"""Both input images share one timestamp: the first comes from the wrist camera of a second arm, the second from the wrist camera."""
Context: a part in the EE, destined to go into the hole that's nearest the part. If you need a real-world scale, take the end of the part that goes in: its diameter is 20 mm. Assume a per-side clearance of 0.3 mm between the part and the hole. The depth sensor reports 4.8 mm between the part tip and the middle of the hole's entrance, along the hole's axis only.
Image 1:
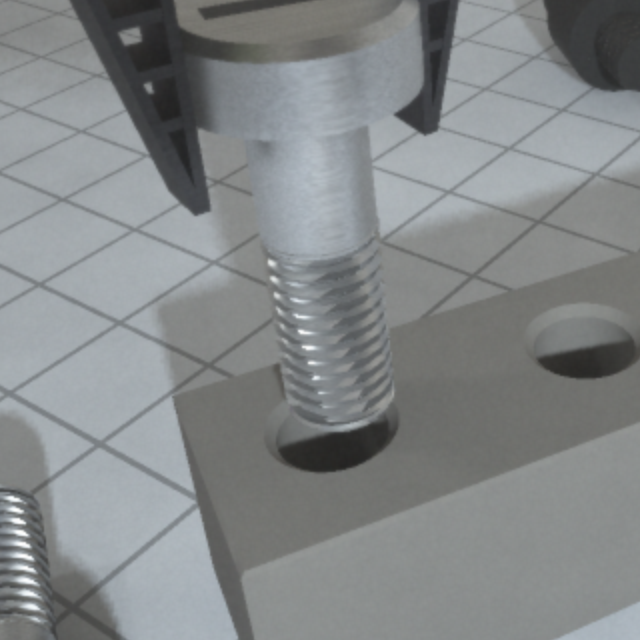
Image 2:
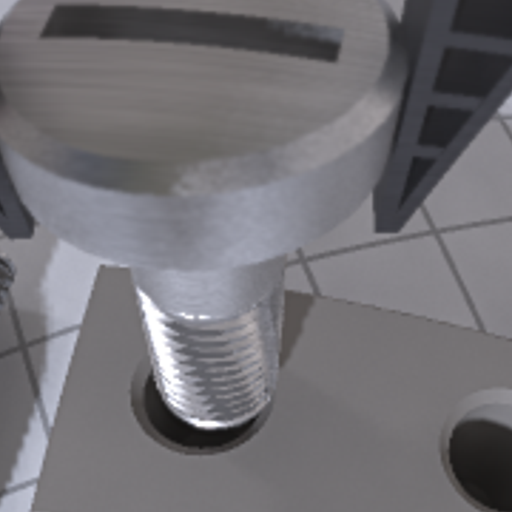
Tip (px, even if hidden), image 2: (217, 376)
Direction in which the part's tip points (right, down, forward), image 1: [0.01, 0.85, 0.53]
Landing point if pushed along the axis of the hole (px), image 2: (218, 388)
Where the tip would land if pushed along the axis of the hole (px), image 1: (344, 418)
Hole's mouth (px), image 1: (331, 424)
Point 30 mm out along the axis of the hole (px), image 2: (190, 301)
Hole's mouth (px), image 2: (202, 389)
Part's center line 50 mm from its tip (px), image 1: (309, 157)
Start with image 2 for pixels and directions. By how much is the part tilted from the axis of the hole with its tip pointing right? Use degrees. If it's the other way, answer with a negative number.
0
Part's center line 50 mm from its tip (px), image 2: (203, 195)
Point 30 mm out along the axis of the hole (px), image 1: (312, 291)
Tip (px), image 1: (341, 398)
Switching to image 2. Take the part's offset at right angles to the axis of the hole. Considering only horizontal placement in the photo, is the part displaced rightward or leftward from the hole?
It's displaced rightward.
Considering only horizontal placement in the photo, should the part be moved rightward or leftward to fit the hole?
It should be moved leftward.
